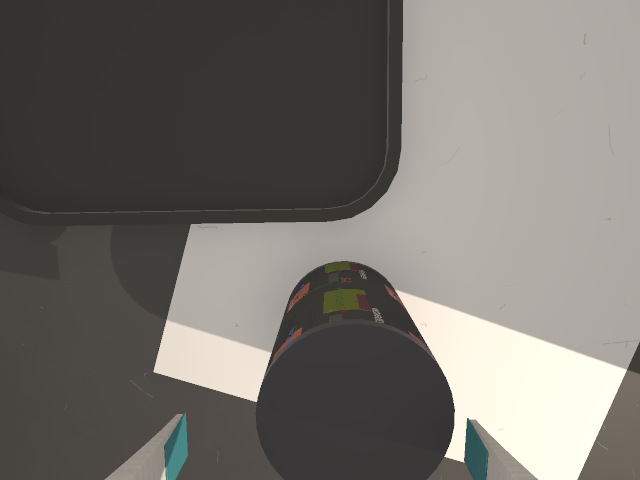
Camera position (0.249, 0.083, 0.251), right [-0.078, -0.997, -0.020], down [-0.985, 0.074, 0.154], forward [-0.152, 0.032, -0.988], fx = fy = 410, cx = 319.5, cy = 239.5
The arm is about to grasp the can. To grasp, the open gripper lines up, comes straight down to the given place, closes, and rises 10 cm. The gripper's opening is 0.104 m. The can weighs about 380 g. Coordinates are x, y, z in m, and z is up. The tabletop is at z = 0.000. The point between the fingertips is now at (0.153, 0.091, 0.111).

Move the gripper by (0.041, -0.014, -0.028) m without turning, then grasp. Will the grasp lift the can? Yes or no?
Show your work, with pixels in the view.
Open fingertips: (229, 302) and (474, 306)
Their height above the table: 0.082 m
Way in: clear.
The fingers overlap it by 0.028 m from their tips.
They meet a corner or a slope.
That's too steep for friction to hold.
Answer: No
